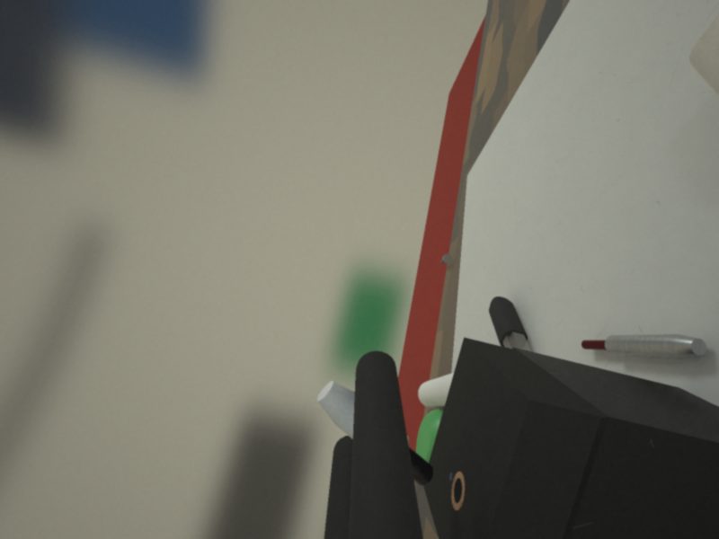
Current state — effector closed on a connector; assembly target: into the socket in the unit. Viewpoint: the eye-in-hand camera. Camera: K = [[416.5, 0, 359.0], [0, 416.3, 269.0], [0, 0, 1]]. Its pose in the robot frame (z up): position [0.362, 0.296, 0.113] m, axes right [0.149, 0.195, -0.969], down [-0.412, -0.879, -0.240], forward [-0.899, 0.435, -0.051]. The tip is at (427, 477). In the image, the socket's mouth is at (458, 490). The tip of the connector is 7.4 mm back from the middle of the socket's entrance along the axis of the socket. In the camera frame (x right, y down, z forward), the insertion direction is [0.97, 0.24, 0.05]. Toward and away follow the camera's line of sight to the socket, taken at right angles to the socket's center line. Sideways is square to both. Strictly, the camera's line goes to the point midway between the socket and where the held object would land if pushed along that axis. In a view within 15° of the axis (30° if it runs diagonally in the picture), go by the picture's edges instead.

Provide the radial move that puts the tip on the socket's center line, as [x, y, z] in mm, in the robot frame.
[2.0, -1.6, 0.0]
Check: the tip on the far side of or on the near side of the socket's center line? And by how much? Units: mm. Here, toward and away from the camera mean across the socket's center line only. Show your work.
Tip at (427, 477), socket at (458, 490)
Gap along the axis ≈ 7.4 mm
Pushed straight in, it lands at (455, 483)
Its miss has a component of 2.9 px to the far side
Scale that way ≈ 1.47 px/mm
Offset = 2.9 / 1.47 = 2.0 mm
Answer: 2.0 mm to the far side
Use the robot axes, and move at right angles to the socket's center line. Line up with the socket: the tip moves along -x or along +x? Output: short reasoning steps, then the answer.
Move toward the bottom of the picture ≈ 1.5 mm, along [-0.02, -1.00, 0.00]
Move to the far side ≈ -2.0 mm, along [-1.00, 0.02, 0.00]
x: 1.5 × -0.02 + -2.0 × -1.0 = 2.0 mm
Answer: +x
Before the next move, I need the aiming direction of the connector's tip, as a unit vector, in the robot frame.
[-0.29, -0.38, -0.88]
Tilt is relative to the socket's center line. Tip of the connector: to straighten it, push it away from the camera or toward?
Toward
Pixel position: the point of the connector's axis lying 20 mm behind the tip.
(369, 428)
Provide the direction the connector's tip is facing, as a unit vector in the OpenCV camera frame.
[0.73, 0.67, 0.14]
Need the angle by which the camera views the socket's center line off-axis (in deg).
69
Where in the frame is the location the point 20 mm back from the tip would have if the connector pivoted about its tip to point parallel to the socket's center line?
(350, 459)
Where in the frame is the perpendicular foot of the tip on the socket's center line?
(429, 484)
